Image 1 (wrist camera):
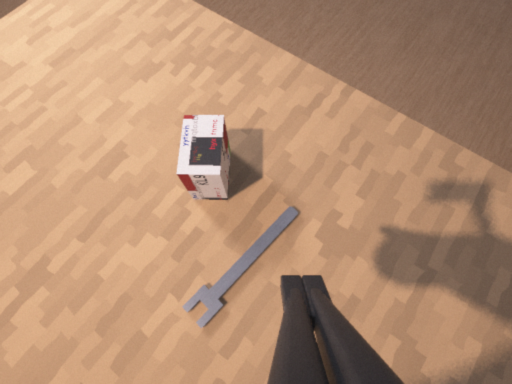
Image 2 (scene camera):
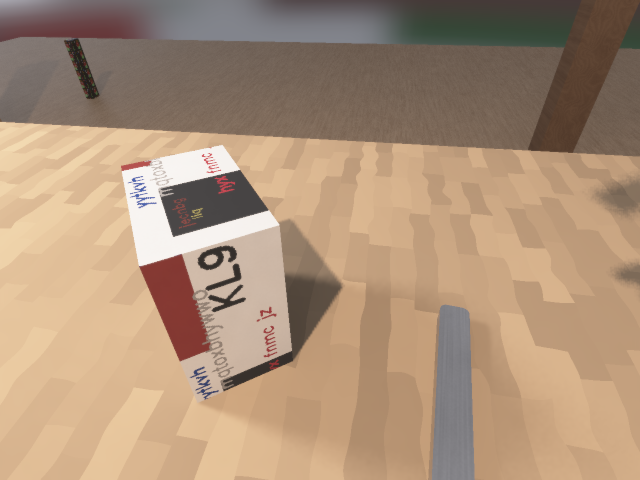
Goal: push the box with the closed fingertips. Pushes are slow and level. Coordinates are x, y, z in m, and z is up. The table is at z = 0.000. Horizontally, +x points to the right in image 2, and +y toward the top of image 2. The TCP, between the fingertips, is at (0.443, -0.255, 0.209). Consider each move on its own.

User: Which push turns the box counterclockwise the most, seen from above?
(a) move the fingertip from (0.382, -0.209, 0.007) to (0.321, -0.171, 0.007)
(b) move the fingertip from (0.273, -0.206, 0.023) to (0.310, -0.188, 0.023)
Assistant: (b)

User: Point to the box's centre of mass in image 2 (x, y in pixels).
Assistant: (210, 267)

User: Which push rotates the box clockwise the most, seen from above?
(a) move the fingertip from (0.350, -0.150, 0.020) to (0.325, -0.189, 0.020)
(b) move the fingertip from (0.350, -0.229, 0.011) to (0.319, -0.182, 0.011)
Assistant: (a)

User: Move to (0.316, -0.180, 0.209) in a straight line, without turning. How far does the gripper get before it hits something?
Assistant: All the way

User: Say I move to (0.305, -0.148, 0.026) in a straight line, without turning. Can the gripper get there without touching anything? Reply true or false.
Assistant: false

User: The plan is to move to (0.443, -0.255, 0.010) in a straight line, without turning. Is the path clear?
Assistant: Yes
